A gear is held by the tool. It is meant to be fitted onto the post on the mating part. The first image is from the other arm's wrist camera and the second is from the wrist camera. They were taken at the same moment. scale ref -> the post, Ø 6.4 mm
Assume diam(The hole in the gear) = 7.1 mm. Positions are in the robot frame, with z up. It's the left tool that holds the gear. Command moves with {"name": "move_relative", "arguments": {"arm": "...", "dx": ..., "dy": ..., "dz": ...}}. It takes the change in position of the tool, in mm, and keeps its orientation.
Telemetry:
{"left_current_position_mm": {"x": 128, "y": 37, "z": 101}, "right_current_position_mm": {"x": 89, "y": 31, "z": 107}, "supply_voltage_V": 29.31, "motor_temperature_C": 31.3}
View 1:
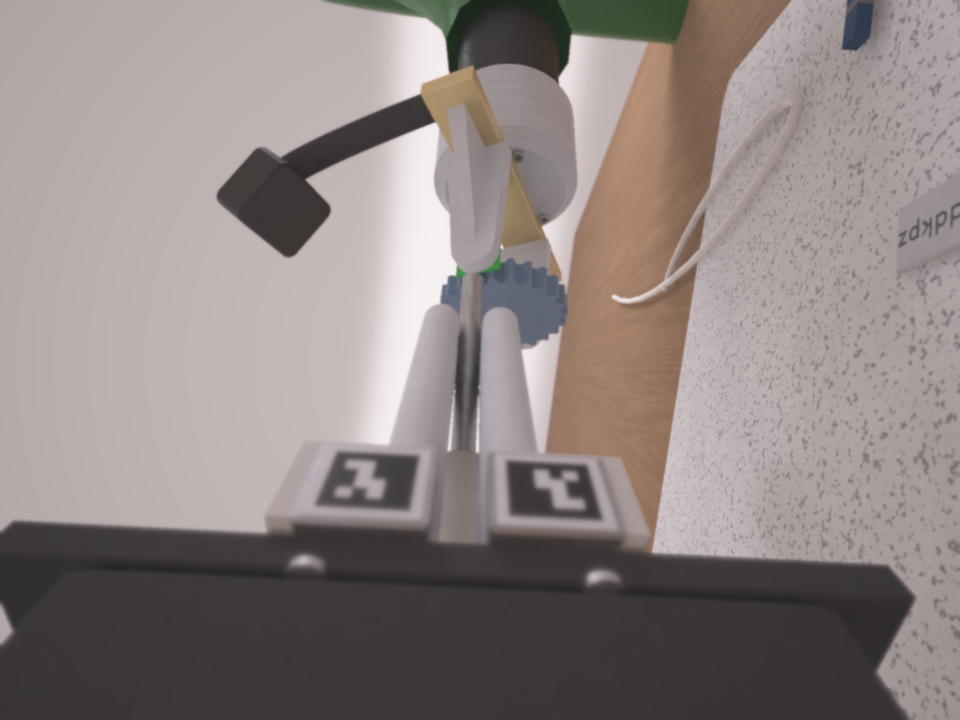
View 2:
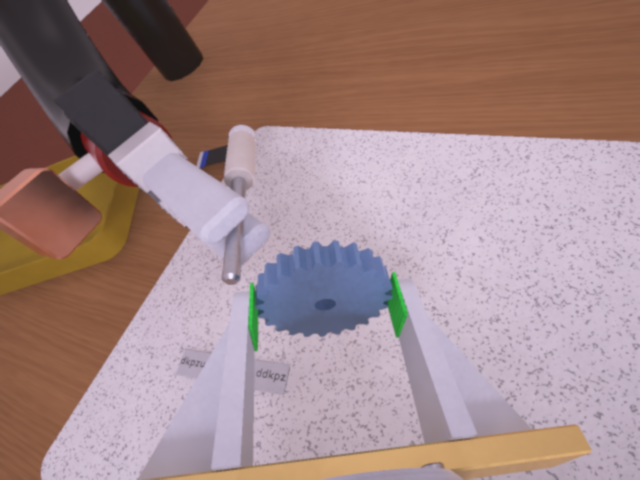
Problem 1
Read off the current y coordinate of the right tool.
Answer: 31
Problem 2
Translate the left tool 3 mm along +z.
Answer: {"name": "move_relative", "arguments": {"arm": "left", "dx": 0, "dy": 0, "dz": 3}}
